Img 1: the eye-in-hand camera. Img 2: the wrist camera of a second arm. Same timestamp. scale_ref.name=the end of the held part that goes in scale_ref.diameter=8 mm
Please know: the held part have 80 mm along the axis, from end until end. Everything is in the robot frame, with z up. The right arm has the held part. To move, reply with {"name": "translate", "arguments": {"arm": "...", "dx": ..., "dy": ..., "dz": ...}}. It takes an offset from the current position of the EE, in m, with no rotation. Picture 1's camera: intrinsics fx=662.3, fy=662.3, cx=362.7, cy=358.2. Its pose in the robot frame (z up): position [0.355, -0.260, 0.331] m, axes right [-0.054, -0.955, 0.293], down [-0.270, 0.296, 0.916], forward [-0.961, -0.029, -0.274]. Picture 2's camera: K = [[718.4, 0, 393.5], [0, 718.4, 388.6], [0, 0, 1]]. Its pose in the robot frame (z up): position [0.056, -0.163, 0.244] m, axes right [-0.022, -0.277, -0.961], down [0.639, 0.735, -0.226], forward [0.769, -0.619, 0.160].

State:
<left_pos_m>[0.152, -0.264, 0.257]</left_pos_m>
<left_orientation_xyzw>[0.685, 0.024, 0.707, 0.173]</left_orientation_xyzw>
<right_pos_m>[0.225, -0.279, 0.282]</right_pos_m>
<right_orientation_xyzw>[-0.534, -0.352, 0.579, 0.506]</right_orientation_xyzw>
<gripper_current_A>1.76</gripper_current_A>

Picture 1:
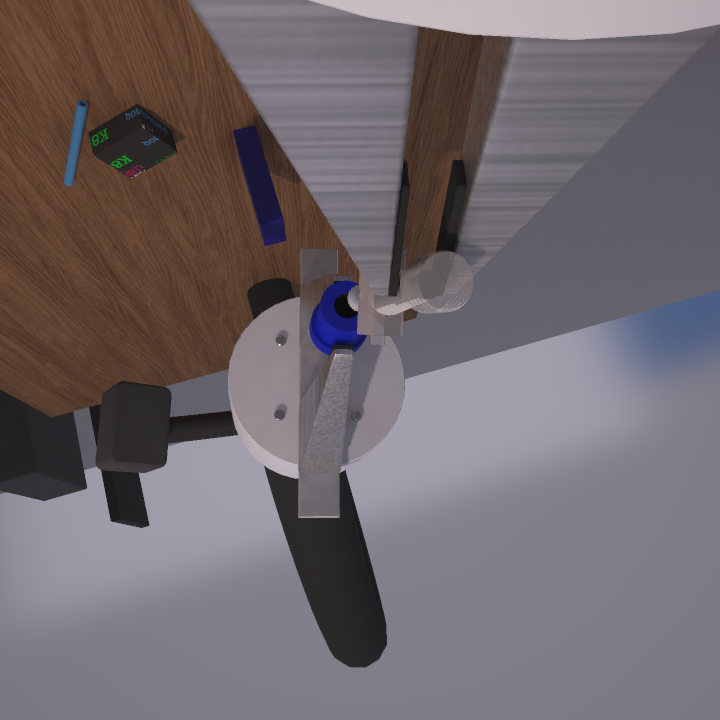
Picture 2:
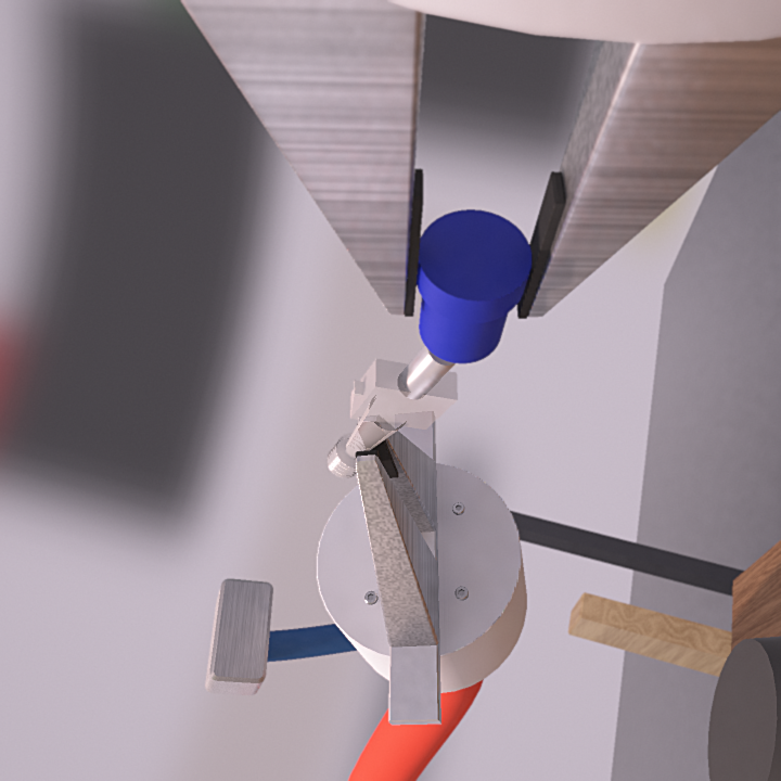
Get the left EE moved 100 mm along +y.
{"name": "translate", "arguments": {"arm": "left", "dx": 0.000, "dy": 0.100, "dz": 0.000}}
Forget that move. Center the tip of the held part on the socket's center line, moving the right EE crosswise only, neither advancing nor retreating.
{"name": "translate", "arguments": {"arm": "right", "dx": 0.000, "dy": 0.001, "dz": -0.003}}
